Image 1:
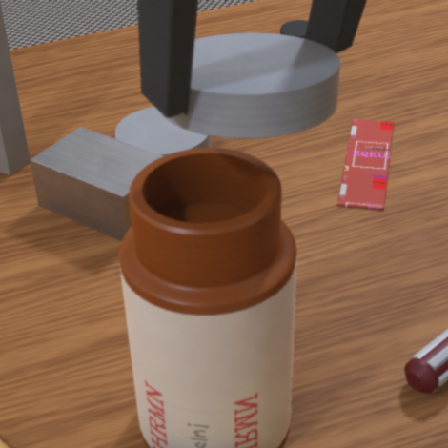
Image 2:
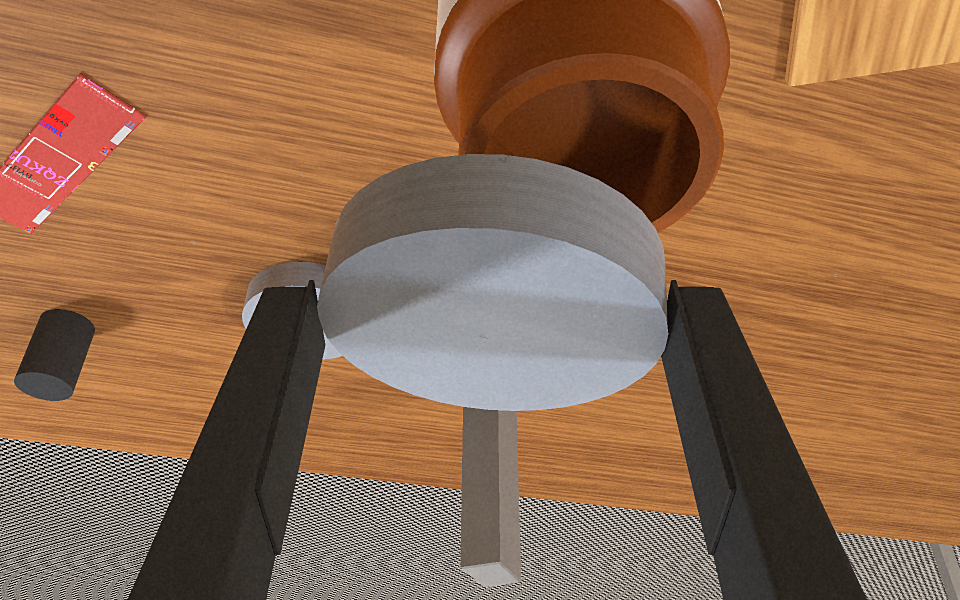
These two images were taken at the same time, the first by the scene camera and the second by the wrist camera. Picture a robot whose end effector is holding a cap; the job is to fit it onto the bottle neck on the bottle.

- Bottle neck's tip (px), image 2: (589, 169)
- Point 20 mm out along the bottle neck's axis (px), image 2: (600, 261)

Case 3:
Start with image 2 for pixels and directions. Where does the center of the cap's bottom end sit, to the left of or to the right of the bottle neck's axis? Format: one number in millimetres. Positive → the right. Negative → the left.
-15.4

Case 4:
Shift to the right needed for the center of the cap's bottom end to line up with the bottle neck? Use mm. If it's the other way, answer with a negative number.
15.4
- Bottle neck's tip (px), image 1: (204, 186)

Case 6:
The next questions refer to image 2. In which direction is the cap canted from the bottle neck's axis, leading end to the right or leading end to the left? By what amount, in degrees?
Right, 5°

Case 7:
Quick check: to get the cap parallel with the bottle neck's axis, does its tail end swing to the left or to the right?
Right
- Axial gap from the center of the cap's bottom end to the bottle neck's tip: 20.9 mm

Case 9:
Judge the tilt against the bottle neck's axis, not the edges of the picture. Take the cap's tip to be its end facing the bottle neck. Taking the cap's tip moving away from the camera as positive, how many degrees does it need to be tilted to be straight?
4°
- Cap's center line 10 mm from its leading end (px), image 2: (491, 324)
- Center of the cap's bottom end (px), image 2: (497, 267)
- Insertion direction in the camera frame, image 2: [0.00, -0.80, 0.60]
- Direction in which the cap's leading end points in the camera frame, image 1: [0.04, 0.85, 0.52]
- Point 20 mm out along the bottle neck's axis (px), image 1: (201, 124)
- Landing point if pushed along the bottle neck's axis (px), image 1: (247, 167)
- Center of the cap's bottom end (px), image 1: (247, 102)
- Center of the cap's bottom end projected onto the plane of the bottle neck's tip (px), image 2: (495, 170)

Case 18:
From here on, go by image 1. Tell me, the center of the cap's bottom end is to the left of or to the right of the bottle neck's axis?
Right

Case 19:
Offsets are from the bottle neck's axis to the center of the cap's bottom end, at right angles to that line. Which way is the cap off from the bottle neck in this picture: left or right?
right
